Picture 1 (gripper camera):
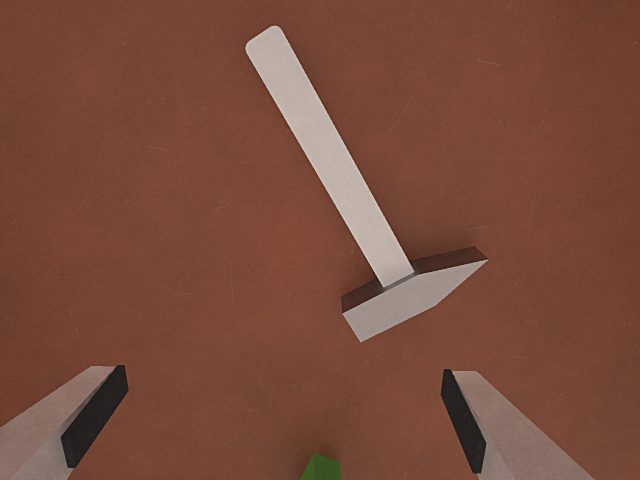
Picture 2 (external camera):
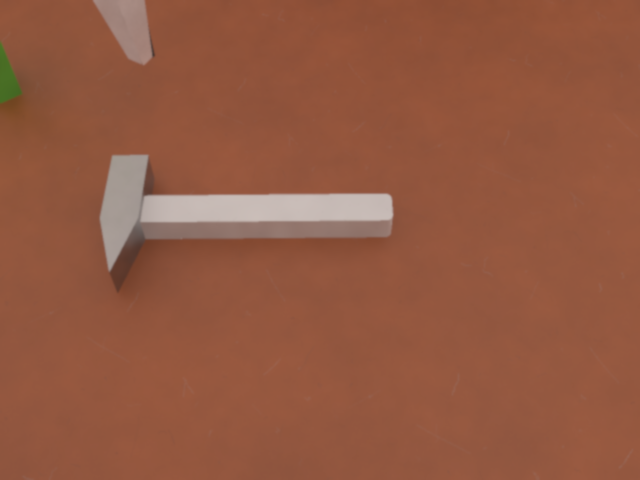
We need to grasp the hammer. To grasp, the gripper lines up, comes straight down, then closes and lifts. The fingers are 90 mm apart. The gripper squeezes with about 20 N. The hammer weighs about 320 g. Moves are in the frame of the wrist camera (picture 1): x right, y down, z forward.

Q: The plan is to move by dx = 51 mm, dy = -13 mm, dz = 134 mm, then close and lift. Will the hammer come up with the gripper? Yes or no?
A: Yes

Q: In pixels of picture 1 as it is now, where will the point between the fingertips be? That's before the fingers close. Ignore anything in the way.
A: (385, 283)

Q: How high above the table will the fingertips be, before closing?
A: 10 mm
